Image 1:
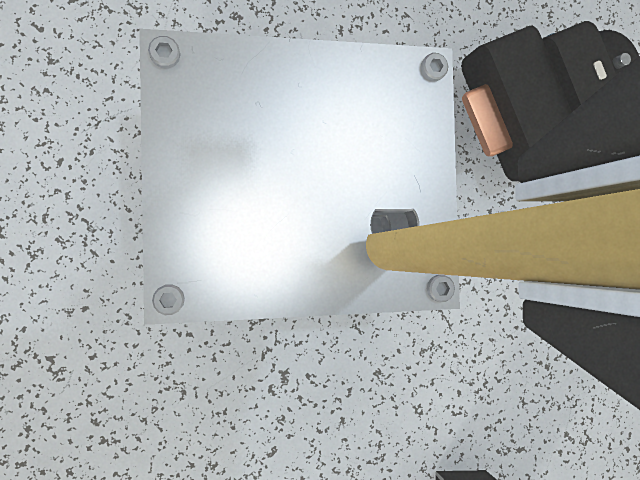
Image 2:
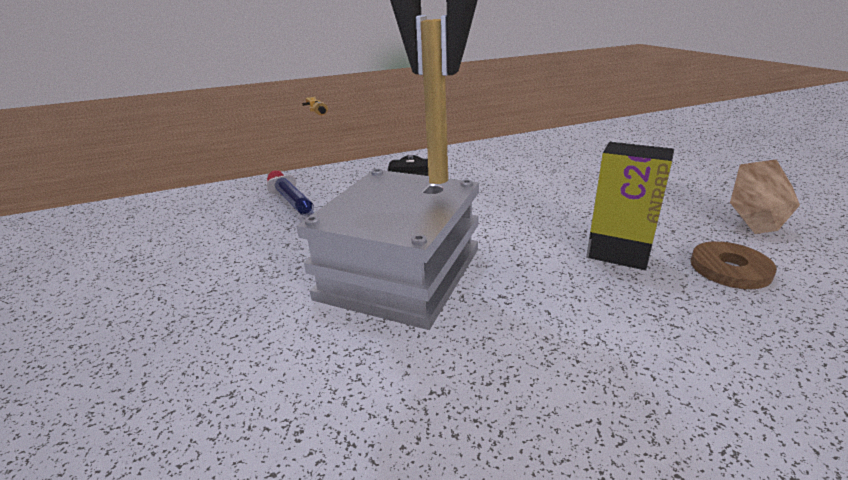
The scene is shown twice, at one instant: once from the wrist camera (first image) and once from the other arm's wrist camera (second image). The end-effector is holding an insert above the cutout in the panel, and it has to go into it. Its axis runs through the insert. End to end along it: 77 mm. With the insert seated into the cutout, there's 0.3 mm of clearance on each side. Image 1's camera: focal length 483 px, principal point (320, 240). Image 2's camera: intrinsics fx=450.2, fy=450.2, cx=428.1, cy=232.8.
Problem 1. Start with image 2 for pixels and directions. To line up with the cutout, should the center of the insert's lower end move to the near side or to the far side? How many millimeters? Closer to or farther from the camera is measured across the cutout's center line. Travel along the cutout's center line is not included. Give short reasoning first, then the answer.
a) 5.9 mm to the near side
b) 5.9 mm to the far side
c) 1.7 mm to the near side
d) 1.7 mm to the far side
Image 2: tip at (437, 179), cutout at (431, 189)
Image 1: tip at (390, 245), cutout at (395, 224)
Let g be the gap along the axis, d the offset away from image 2's camera, and s the offset to the right in image 2
s ≈ 3.1 mm
In image 2 it looks 4.9 mm out along the axis: 0.92 g + 0.4 d = 4.9
In image 1 it looks -1.9 mm out along the axis: 0.35 g + 0.91 d + 0.24 s = -1.9
Solving: g = 7.9 mm, d = -5.9 mm
=> b
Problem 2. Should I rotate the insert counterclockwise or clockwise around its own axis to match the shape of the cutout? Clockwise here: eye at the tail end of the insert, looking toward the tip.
clockwise
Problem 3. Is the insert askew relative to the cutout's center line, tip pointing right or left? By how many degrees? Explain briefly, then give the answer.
Tip at (437, 179)
50 mm back along its center line: (433, 82)
If it were straight, that would be at (434, 82)
The difference has a component of 1.4 px left
At about 2.1 px/mm, that's 1.4 / 2.1 = 0.7 mm
Its tail end leans asin(0.7 / 50) = 1° that way, so its tip points right
=> 1° right
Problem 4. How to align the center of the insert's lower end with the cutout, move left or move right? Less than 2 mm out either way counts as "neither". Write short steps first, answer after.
Tip at (437, 179), cutout at (431, 189)
Gap along the axis ≈ 7.9 mm
Pushed straight in, it lands at (437, 193)
Its miss has a component of 5.8 px right
Scale that way ≈ 1.83 px/mm
Offset = 5.8 / 1.83 = 3.2 mm
=> left
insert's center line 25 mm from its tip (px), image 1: (435, 241)
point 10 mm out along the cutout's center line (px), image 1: (410, 222)
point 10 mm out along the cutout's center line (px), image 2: (431, 172)
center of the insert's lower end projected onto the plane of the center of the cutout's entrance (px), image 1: (379, 245)
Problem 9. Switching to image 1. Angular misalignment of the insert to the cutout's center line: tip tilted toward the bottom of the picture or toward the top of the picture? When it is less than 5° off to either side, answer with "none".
none
